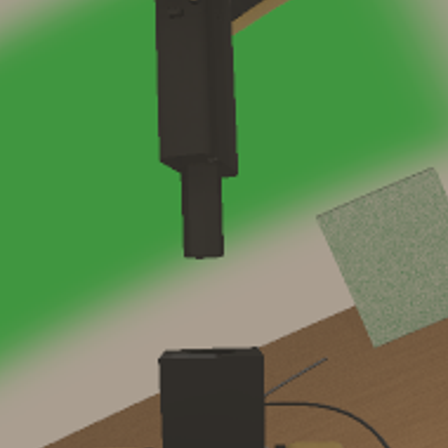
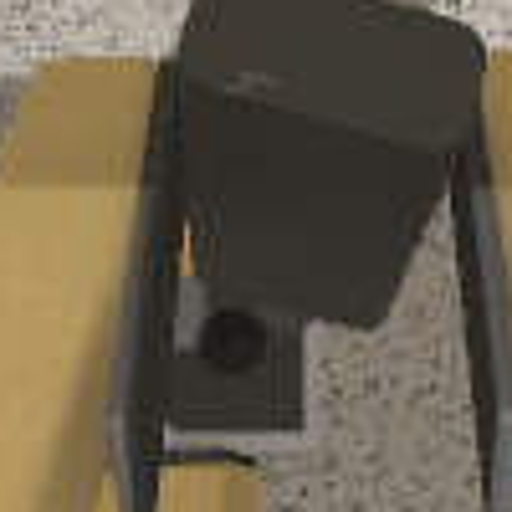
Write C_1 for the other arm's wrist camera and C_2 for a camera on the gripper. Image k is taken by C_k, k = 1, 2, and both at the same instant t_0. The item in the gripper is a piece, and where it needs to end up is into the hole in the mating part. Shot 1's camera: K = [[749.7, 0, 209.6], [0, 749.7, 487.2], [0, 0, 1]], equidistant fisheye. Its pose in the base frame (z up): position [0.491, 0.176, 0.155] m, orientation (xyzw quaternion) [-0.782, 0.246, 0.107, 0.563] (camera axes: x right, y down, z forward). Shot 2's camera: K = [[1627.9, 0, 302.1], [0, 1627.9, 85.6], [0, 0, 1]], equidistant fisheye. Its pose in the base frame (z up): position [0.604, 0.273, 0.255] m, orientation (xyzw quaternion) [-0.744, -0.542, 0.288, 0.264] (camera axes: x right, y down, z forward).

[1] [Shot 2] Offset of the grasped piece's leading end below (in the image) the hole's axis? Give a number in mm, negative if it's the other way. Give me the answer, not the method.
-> -0.7

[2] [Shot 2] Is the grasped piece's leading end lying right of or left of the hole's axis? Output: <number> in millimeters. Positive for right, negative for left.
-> 5.9

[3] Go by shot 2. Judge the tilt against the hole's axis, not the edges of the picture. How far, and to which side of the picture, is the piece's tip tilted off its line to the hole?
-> 4° to the left

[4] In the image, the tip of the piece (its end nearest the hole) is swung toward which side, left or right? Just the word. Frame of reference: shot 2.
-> left
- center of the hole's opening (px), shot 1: [211, 352]
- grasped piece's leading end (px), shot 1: [203, 256]
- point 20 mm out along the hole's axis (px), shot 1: [205, 201]
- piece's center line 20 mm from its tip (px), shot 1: [198, 119]
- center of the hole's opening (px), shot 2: [230, 341]
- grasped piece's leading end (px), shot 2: [289, 302]
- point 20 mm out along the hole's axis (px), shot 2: [214, 290]
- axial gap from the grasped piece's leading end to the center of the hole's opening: 12.9 mm
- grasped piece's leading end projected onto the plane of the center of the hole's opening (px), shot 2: [294, 334]
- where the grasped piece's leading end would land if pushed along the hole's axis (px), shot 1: [207, 348]
